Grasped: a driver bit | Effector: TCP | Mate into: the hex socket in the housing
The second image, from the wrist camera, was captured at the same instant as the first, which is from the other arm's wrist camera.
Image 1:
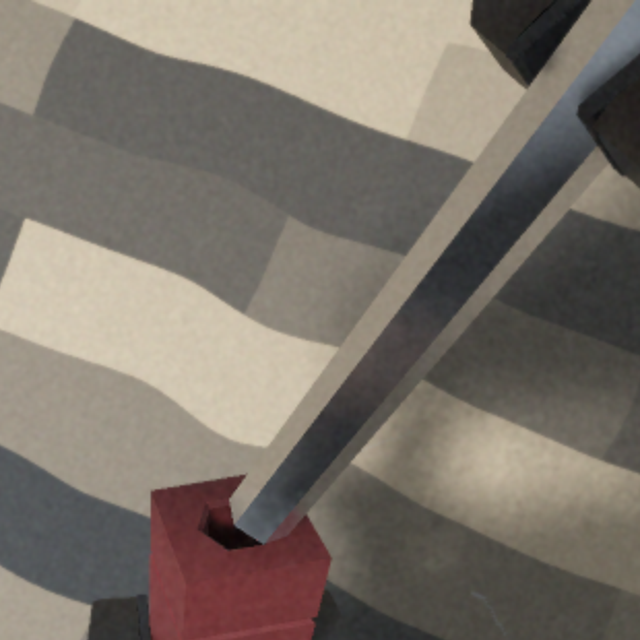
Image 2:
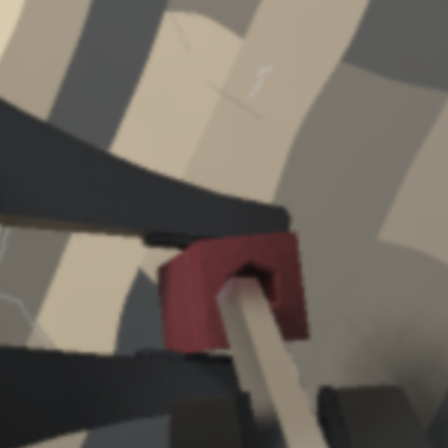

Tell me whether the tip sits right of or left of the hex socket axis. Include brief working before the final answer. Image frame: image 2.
Tip at (241, 297), hex socket at (254, 289)
Gap along the axis ≈ 1.6 mm
Pushed straight in, it lands at (237, 299)
Its miss has a component of 17.1 px left
Scale that way ≈ 11.44 px/mm
Offset = 17.1 / 11.44 = 1.5 mm
=> left
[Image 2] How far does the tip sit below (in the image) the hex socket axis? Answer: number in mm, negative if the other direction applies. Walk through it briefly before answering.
Tip at (241, 297), hex socket at (254, 289)
Gap along the axis ≈ 1.6 mm
Pushed straight in, it lands at (237, 299)
Its miss has a component of 9.2 px down in the image
Scale that way ≈ 11.51 px/mm
Offset = 9.2 / 11.51 = 0.8 mm
=> 0.8
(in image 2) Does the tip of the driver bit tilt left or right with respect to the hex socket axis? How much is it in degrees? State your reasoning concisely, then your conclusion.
Tip at (241, 297)
20 mm back along its center line: (270, 382)
If it were straight, that would be at (307, 276)
The difference has a component of 33.2 px left
At about 14.66 px/mm, that's 33.2 / 14.66 = 2.3 mm
Its tail end leans asin(2.3 / 20) = 7° that way, so its tip points right
=> right, 7°
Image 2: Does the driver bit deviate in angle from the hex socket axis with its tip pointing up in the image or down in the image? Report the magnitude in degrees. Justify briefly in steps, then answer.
Tip at (241, 297)
20 mm back along its center line: (270, 382)
If it were straight, that would be at (307, 276)
The difference has a component of 105.3 px down in the image
At about 14.83 px/mm, that's 105.3 / 14.83 = 7.1 mm
Its tail end leans asin(7.1 / 20) = 21° that way, so its tip points up in the image
=> up, 21°
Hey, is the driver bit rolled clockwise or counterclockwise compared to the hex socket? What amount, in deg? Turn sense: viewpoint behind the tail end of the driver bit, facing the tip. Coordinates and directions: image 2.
counterclockwise, 21°
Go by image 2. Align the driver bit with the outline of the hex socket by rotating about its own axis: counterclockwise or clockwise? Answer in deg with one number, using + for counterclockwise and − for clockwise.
-21
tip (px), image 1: (256, 519)
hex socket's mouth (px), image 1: (236, 522)
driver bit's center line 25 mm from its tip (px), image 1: (550, 148)
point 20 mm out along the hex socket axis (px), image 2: (321, 267)
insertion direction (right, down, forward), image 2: [-0.04, 0.10, 0.99]
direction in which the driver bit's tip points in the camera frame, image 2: [0.07, -0.26, 0.96]
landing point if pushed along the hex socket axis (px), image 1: (253, 537)
